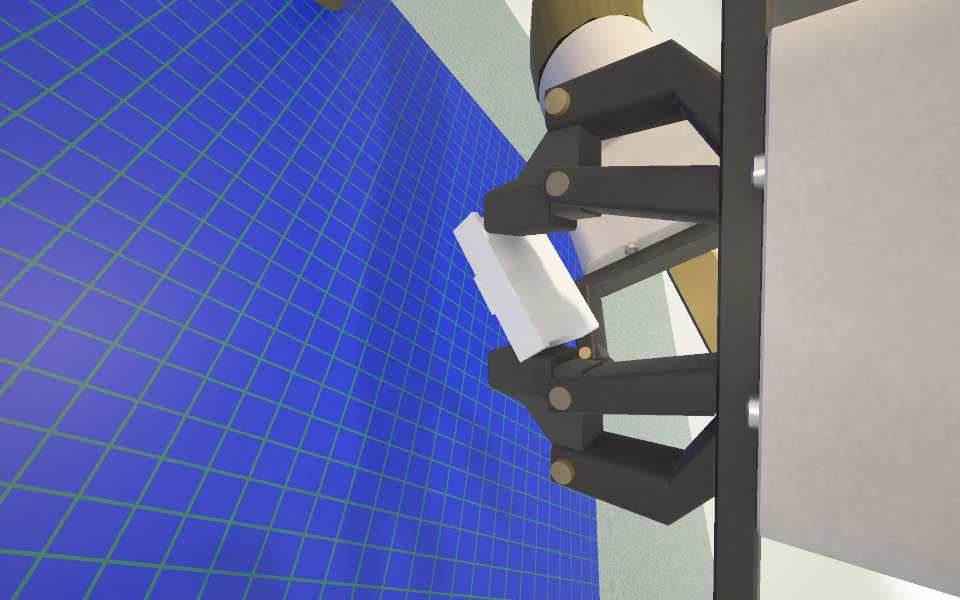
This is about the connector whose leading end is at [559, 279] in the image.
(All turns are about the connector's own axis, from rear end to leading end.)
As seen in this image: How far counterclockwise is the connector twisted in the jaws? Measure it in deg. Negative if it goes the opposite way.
31.7
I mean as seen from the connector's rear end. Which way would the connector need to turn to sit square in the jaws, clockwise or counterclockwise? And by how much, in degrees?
31.7° clockwise
